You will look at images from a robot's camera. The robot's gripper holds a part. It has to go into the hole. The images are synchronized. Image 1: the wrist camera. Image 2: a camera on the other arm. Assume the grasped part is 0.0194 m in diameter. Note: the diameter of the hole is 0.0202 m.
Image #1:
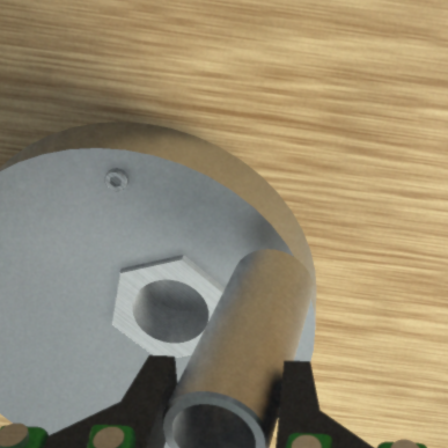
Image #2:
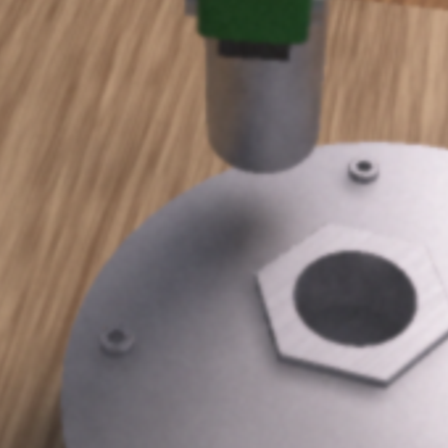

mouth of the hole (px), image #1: [170, 312]
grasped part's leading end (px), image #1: [272, 284]
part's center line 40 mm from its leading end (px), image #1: [224, 409]
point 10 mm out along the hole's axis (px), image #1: [161, 336]
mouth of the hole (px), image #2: [355, 297]
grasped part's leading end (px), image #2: [262, 128]
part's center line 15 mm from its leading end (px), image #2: [264, 71]
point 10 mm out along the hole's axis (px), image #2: [359, 256]
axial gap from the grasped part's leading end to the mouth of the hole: 10 mm
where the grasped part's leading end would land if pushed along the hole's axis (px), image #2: [261, 170]
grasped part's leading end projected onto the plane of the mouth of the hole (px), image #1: [276, 261]
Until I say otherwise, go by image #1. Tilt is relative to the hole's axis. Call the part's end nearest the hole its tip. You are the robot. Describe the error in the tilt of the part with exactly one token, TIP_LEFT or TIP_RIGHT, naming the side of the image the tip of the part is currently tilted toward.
TIP_RIGHT
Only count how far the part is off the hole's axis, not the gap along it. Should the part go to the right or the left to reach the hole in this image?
The left
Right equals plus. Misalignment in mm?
23 mm
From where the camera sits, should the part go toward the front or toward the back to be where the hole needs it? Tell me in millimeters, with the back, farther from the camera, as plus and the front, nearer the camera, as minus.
+23 mm
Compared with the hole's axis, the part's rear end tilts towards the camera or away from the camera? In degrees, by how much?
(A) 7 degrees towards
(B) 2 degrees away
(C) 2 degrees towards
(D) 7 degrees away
B
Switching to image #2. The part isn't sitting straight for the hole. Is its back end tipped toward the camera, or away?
Toward
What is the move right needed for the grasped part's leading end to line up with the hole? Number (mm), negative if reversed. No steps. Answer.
17
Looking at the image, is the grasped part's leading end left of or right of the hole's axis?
left
